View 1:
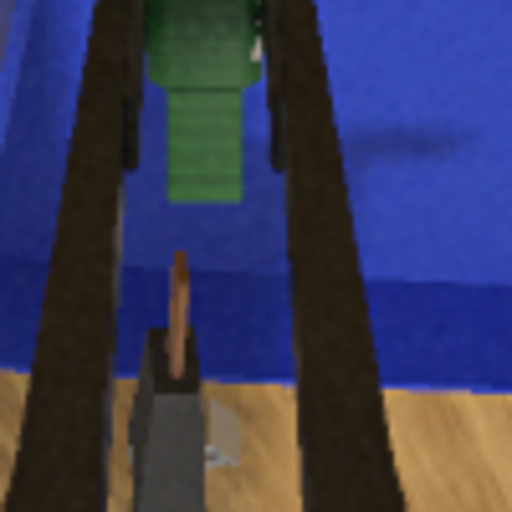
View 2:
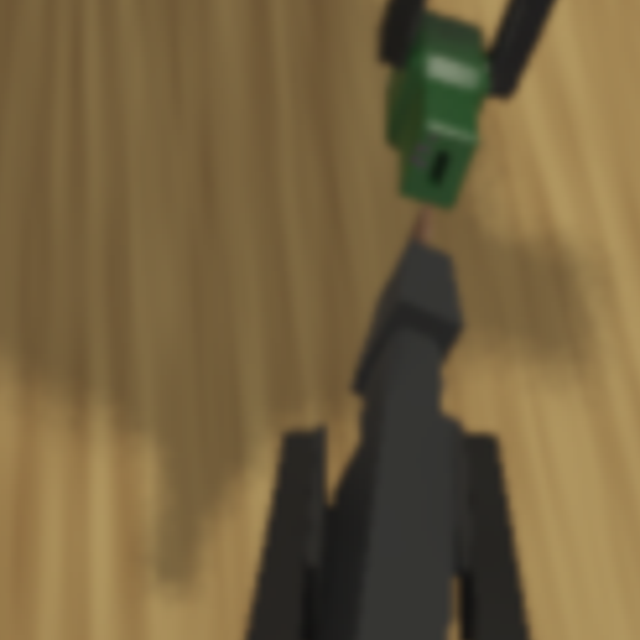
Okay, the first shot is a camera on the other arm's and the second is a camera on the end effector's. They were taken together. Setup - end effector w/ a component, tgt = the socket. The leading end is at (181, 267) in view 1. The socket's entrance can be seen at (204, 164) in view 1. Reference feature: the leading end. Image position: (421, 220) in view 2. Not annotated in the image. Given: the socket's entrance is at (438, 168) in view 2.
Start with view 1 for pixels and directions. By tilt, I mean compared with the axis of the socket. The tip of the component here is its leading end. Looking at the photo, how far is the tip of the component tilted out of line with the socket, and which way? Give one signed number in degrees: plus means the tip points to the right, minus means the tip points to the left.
3.6°
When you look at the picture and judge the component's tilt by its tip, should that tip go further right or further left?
The tip should go further left.
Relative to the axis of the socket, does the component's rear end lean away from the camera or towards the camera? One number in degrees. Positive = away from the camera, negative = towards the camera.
0.0
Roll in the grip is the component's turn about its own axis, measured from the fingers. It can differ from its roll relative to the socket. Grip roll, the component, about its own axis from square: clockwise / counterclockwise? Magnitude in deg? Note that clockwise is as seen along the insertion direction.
Unclear from this view: probably between 39.0° clockwise and 6.0° clockwise. I'd look again from closer, or from another side.
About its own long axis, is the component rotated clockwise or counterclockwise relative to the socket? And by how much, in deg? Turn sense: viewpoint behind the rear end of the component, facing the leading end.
Can't tell exactly from this view: somewhere between 16.0° clockwise and 18.0° counterclockwise. I'd look again from closer, or from another side.
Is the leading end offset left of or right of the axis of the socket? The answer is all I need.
Left
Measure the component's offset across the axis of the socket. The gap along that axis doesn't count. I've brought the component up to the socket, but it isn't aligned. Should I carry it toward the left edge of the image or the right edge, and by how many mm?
The right edge, 2 mm
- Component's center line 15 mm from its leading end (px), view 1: (171, 403)
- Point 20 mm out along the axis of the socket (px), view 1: (204, 353)
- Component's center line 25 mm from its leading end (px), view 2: (404, 372)
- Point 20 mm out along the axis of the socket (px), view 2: (442, 277)
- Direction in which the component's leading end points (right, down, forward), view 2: [0.07, -0.30, 0.95]
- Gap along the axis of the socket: 11 mm
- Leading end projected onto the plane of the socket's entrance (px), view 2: (420, 164)
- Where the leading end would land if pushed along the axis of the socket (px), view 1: (181, 162)
